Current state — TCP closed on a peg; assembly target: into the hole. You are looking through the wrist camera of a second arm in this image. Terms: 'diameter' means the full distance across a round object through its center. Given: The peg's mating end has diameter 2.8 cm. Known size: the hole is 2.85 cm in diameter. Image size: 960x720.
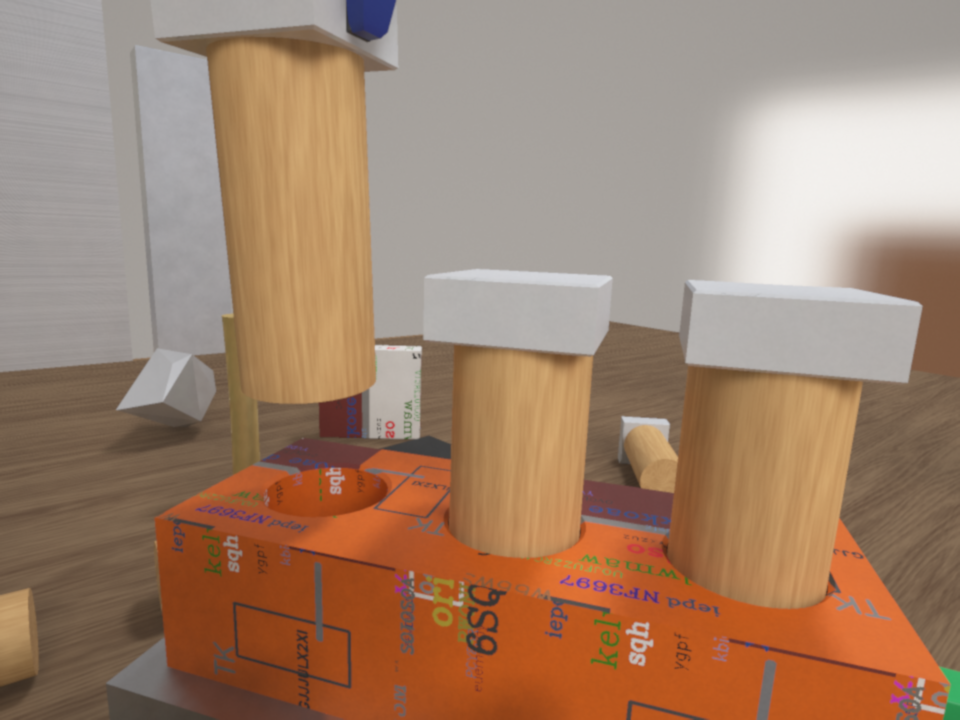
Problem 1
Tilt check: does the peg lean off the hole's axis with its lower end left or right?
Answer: Right
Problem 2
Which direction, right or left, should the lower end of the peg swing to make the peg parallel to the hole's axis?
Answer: Left
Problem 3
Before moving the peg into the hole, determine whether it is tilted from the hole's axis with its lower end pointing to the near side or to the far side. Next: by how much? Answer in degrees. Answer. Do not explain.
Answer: Far side, 3°
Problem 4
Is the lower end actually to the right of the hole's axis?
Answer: No
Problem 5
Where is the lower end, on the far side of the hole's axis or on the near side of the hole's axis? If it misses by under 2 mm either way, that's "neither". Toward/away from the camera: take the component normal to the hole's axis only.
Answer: Near side
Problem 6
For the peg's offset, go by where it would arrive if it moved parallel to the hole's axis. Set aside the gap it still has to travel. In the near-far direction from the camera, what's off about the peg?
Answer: It's too near the camera.
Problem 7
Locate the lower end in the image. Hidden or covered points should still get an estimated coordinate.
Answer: (310, 382)
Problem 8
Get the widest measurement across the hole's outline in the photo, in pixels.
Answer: 125 px
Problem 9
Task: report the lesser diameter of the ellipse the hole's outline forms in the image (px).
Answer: 50 px
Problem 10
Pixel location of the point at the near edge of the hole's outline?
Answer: (328, 514)
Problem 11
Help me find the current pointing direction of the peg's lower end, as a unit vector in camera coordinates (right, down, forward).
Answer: [-0.01, 0.96, 0.26]
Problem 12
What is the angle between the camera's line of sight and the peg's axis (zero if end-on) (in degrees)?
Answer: 73°
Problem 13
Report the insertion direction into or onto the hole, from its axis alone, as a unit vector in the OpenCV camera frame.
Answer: [-0.04, 0.98, 0.20]
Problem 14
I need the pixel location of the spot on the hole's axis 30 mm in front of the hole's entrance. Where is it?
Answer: (324, 363)
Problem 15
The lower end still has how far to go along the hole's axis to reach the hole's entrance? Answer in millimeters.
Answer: 27 mm
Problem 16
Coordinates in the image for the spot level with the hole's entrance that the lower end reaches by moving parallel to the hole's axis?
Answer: (313, 498)
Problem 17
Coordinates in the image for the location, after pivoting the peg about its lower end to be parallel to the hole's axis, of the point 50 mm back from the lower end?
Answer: (304, 138)
